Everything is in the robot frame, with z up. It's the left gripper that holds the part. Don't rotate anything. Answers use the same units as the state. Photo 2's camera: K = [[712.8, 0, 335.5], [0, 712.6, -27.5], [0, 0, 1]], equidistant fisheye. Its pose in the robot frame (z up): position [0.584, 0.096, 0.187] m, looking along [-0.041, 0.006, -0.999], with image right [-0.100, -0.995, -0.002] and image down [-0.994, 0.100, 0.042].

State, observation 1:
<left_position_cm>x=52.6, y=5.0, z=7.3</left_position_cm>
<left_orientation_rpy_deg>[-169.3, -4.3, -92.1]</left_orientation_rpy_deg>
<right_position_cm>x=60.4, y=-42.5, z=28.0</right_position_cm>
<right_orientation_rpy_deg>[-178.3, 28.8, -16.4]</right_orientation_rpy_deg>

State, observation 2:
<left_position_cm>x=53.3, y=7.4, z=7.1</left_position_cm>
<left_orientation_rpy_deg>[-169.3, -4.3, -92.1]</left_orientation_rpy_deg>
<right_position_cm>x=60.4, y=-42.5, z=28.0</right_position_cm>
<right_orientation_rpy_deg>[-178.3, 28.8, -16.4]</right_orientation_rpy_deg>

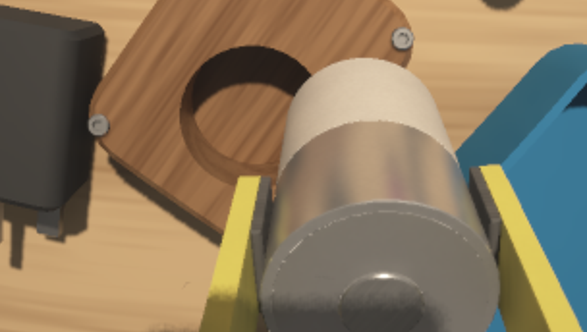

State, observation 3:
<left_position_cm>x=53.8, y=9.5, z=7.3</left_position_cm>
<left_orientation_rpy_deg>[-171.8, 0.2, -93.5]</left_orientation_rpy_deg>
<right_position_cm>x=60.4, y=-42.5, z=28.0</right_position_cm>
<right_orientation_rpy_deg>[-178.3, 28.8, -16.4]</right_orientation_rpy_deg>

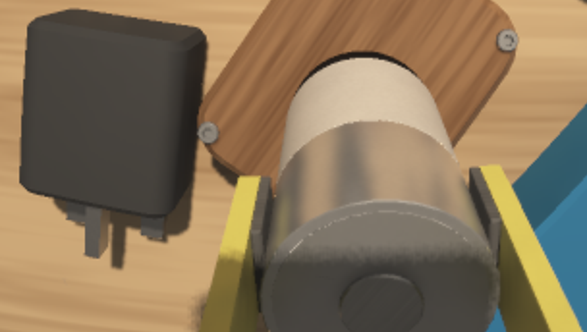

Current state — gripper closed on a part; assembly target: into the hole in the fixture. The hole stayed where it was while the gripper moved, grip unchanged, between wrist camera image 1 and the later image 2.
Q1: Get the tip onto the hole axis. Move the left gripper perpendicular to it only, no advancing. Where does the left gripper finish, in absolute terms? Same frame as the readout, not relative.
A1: x=53.7, y=9.5, z=7.3
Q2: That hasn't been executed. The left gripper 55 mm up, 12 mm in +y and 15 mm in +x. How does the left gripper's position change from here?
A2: x=1.5, y=1.2, z=5.5
